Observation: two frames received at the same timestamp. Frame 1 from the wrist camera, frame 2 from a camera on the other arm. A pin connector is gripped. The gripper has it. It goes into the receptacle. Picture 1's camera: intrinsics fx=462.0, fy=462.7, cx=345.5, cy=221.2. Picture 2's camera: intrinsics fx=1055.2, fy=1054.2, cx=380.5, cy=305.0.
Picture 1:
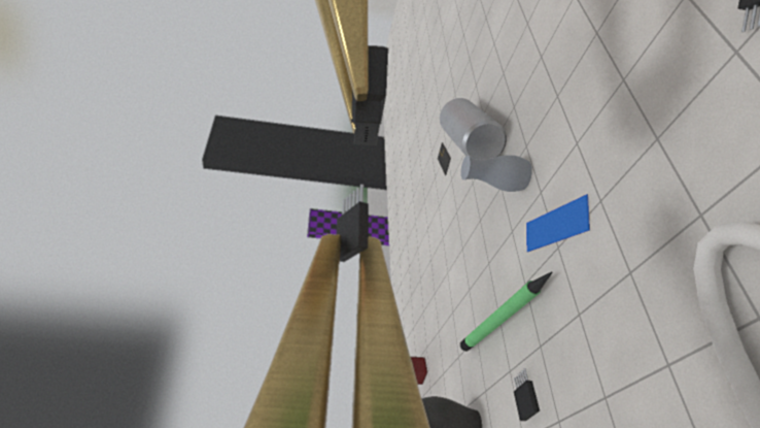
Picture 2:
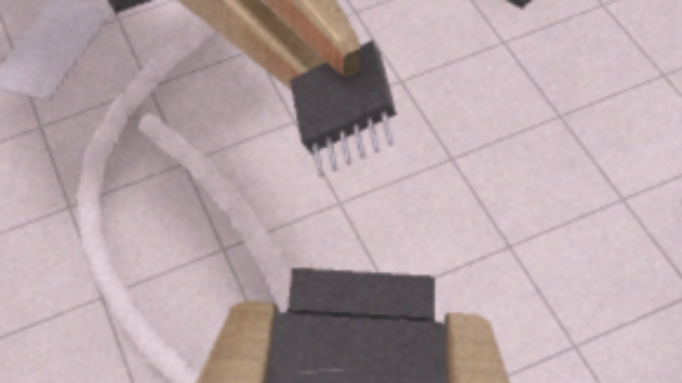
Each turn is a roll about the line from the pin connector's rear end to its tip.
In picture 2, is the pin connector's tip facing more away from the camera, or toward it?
toward
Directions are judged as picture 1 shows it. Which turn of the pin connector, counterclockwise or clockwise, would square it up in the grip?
counterclockwise
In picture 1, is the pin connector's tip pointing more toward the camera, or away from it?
away
